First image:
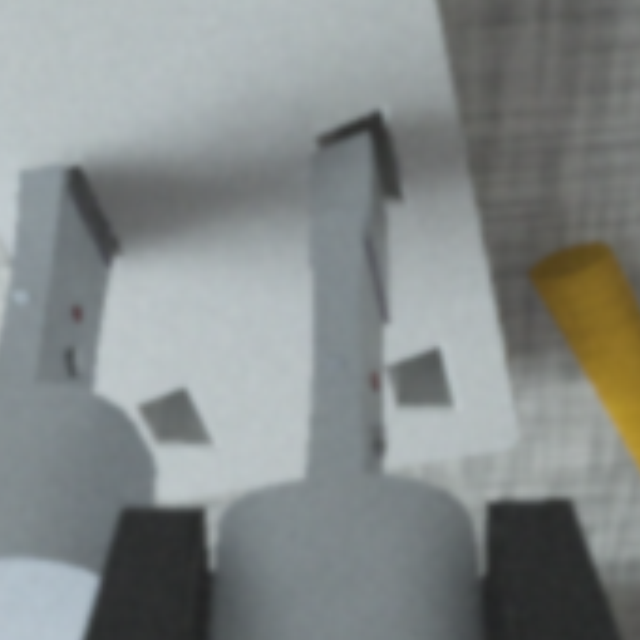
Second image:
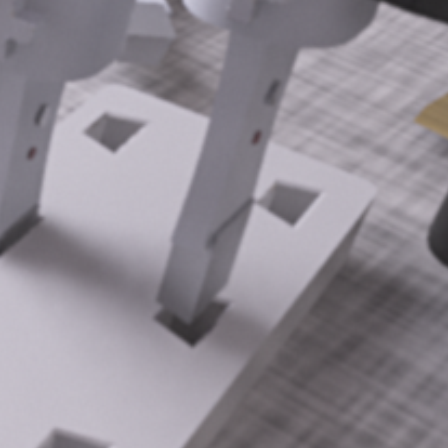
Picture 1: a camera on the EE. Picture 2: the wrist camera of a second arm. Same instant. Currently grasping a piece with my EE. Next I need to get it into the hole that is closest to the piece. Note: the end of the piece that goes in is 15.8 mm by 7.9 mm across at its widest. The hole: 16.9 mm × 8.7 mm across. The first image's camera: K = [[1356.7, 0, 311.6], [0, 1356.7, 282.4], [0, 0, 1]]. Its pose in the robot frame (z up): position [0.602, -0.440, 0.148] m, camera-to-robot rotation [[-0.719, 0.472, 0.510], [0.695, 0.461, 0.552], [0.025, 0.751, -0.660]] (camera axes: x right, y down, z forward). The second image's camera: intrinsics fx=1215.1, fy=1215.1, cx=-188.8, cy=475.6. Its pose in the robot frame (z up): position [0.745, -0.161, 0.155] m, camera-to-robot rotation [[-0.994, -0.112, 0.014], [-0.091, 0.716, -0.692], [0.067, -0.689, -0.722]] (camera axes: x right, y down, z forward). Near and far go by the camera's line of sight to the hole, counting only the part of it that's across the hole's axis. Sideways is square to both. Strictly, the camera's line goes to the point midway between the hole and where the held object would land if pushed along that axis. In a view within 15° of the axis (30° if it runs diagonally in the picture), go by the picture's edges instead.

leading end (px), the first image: (348, 176)
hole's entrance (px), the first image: (361, 164)
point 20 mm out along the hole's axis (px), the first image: (369, 277)
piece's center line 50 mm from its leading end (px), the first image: (349, 507)
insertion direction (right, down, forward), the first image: [-0.03, -0.75, 0.66]
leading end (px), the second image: (188, 297)
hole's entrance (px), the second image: (191, 313)
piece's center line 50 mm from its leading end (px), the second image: (269, 35)
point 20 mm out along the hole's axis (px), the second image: (224, 223)
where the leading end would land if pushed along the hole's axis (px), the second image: (184, 308)
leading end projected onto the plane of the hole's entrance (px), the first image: (348, 162)

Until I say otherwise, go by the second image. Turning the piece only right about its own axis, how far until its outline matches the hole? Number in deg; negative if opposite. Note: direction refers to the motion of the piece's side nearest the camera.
2

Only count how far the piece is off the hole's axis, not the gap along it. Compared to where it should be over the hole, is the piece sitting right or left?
left

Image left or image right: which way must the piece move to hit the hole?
Image right

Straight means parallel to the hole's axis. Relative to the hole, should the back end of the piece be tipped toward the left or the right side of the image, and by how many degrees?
Toward the right side, 2 degrees

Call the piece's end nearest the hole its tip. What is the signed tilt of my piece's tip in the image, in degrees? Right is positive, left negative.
2°

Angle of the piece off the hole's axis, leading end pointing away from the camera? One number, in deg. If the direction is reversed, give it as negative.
-1
